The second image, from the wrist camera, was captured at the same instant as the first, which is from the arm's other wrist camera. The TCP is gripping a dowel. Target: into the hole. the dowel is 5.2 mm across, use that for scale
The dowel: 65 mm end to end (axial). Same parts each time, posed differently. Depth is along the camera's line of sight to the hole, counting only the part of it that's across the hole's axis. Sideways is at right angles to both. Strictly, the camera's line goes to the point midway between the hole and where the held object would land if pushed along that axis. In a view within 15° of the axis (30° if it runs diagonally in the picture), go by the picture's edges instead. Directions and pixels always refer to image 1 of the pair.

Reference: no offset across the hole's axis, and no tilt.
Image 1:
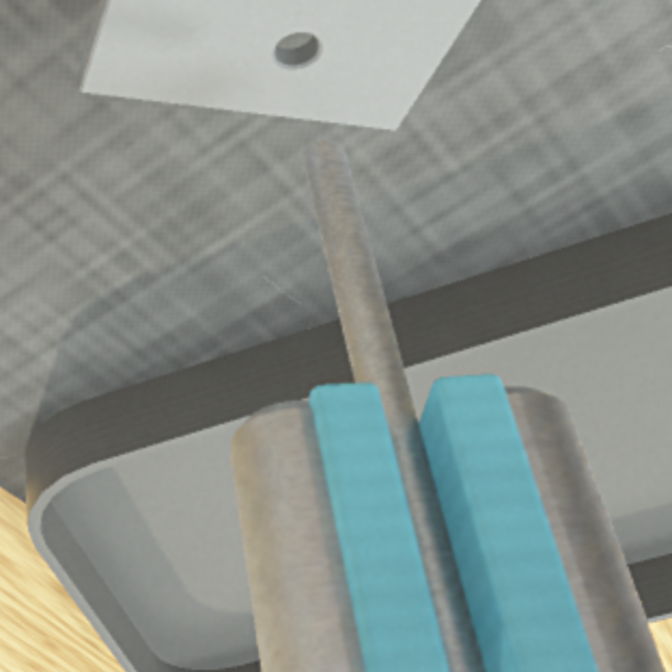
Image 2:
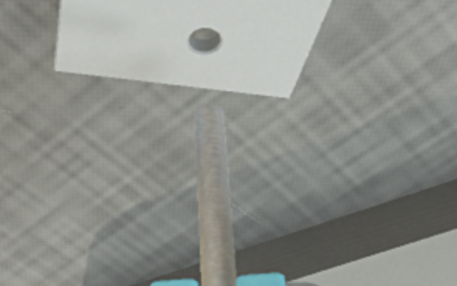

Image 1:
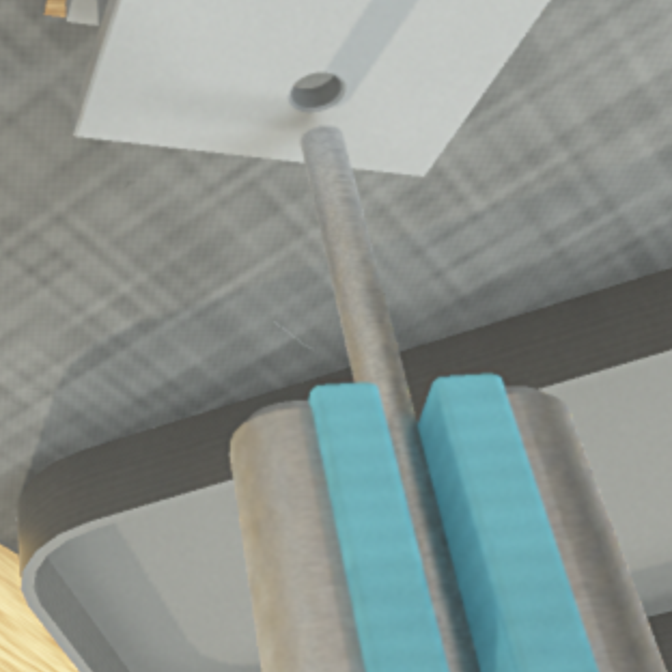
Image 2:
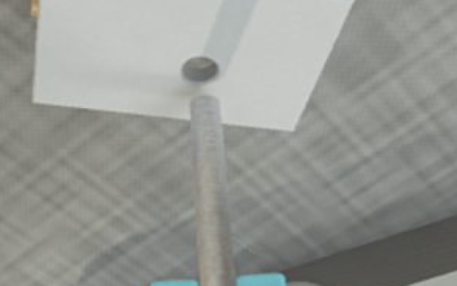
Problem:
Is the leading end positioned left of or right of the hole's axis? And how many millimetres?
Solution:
Left, 1 mm

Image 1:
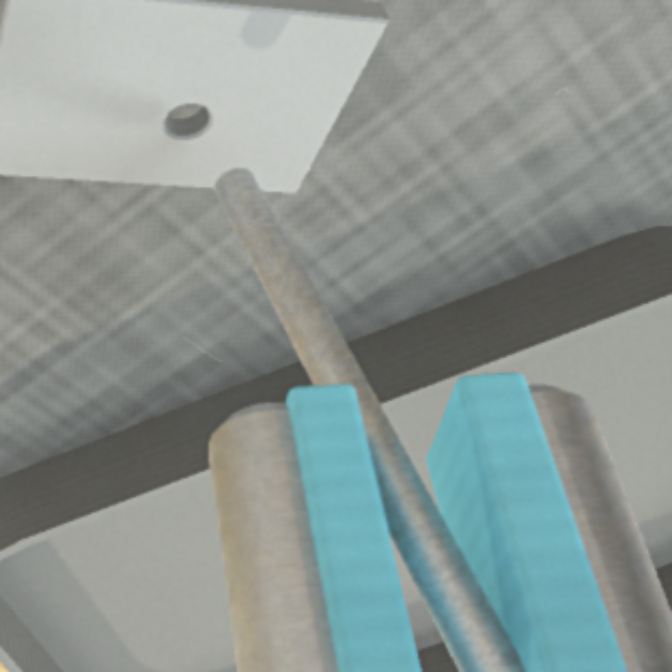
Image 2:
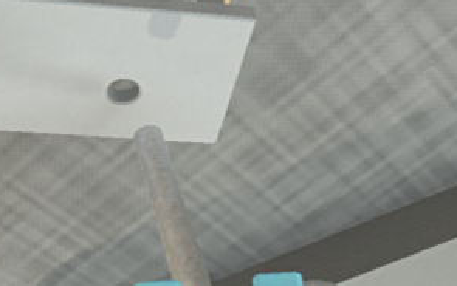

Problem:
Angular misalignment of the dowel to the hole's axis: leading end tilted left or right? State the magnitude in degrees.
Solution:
Left, 9°

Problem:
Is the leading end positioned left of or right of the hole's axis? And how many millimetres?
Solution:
Right, 4 mm

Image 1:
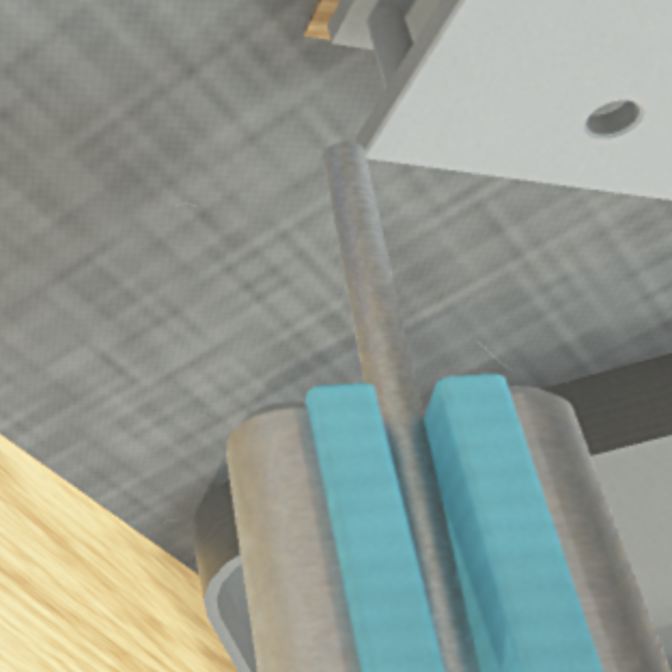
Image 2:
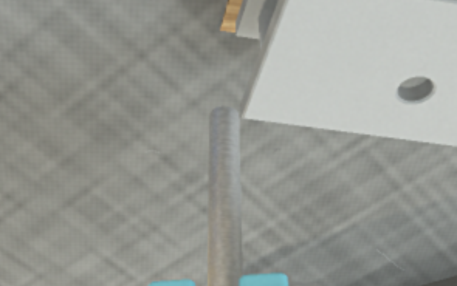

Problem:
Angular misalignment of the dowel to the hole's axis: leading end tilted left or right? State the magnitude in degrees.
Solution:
Right, 1°

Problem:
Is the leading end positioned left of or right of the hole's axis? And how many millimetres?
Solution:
Left, 30 mm

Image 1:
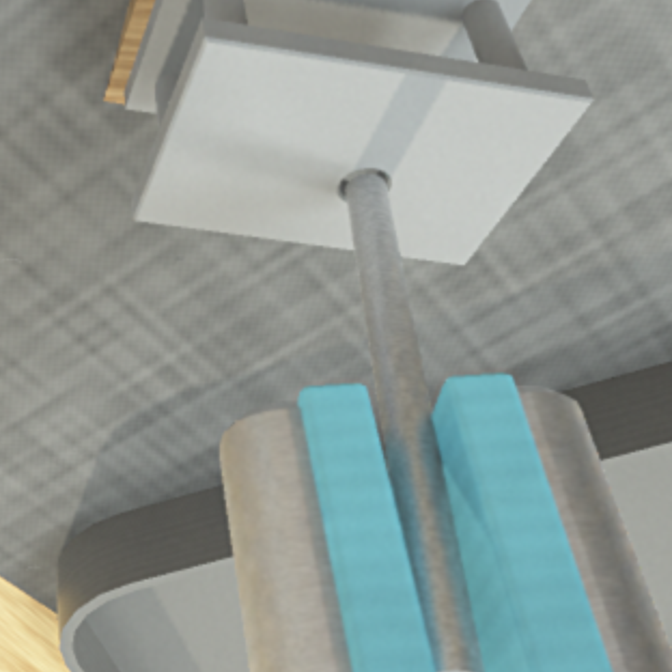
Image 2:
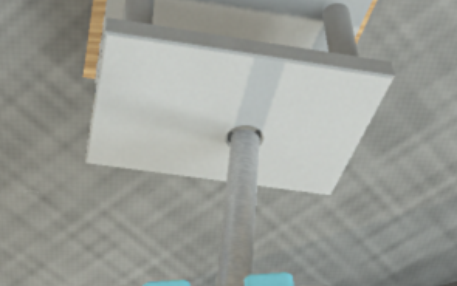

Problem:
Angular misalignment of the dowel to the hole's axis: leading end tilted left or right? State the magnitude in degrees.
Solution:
Right, 3°

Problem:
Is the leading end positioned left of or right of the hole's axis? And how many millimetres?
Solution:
0 mm
